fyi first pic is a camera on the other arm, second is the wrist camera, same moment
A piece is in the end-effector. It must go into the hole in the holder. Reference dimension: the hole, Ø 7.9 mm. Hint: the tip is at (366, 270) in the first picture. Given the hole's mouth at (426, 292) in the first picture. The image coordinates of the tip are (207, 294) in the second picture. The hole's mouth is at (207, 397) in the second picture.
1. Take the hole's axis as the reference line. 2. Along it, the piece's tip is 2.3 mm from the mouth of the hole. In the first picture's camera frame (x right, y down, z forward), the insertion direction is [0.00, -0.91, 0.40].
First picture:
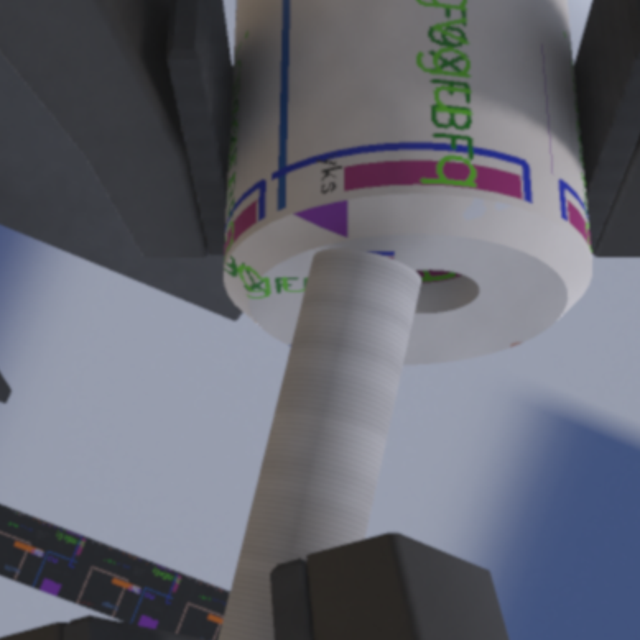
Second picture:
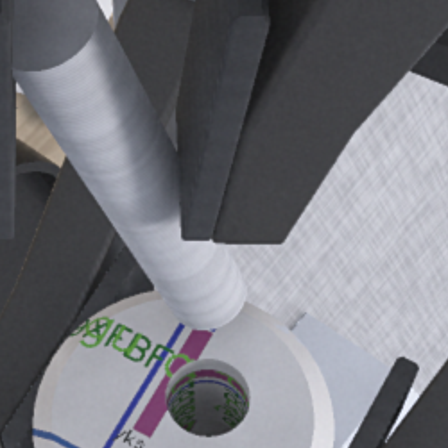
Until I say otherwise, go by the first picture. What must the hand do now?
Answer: Tilt the piece's rear end 13° to the right and 7° toward the viewer, pivoting on its tip. Shift the piece 4.2 mm to the right and 8.7 mm away from the viewer. Then slide it straight in.
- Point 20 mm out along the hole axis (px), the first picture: (435, 558)
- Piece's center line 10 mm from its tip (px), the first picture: (333, 411)
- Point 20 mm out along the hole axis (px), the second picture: (210, 306)
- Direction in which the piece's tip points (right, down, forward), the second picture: [0.37, 0.40, 0.84]
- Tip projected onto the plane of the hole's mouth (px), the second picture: (207, 304)
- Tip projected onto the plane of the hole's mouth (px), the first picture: (366, 240)
